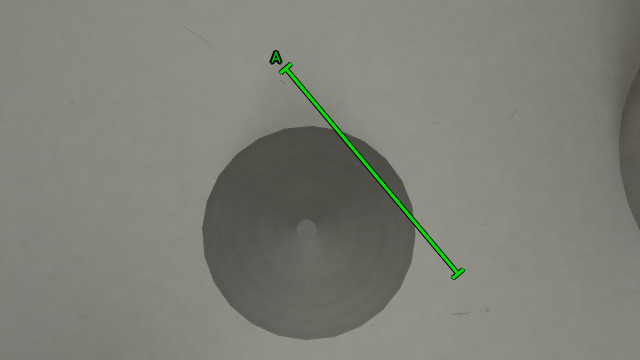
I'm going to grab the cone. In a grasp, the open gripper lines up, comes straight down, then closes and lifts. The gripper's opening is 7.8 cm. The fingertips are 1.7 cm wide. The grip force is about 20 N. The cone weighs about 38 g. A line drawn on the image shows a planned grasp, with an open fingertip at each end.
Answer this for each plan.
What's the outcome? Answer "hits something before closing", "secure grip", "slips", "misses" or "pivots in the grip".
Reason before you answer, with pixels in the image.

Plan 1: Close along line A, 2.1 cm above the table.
Open fingertips: (285, 68) and (458, 273)
Way in: clear.
Between the pads: nothing. They close 0.3 cm short of it.
Answer: misses
